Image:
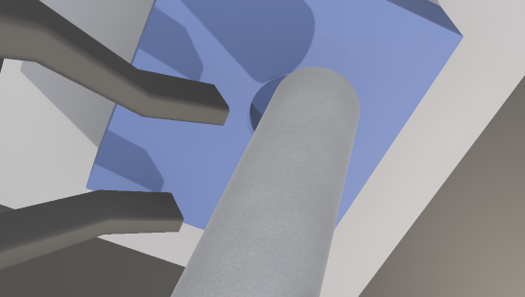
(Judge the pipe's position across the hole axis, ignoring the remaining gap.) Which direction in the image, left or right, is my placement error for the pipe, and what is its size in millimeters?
Right, 8.9 mm

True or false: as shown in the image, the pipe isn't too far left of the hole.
True

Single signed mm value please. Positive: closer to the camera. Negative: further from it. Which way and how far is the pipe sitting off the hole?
8.2

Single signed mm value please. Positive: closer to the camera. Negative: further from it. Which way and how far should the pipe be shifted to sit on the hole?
-8.2

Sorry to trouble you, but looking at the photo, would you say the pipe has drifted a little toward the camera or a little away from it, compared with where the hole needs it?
toward

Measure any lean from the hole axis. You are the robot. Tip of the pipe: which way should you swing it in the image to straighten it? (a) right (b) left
b

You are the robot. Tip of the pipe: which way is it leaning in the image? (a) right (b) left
a

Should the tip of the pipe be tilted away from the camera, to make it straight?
No

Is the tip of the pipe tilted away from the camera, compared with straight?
Yes

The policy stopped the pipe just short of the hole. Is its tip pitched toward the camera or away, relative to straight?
Its tip is pitched away from the camera.
